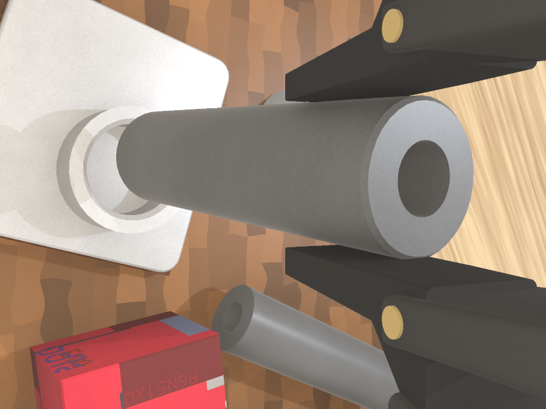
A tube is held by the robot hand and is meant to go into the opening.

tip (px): [160, 156]
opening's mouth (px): [134, 169]
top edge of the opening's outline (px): [132, 123]
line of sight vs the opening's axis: 20.5°
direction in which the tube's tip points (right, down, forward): [-0.58, -0.06, 0.81]
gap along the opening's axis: 26.1 mm
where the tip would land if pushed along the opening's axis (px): [132, 158]
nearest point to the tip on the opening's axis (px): [162, 168]

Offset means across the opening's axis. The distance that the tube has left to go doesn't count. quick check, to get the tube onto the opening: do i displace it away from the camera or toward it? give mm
away from the camera, 0.7 mm

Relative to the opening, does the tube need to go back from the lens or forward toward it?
Back from the lens, 0.7 mm.

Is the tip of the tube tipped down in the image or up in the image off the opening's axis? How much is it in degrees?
up, 3.5°

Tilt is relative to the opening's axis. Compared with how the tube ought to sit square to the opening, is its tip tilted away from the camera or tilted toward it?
Toward it

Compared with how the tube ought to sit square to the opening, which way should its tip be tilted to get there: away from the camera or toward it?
Away from the camera

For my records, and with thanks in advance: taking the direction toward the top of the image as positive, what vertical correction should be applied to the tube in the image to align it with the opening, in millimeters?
-4.1 mm

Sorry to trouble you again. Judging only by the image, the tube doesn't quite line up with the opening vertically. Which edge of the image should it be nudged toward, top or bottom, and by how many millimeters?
Bottom, 4.1 mm
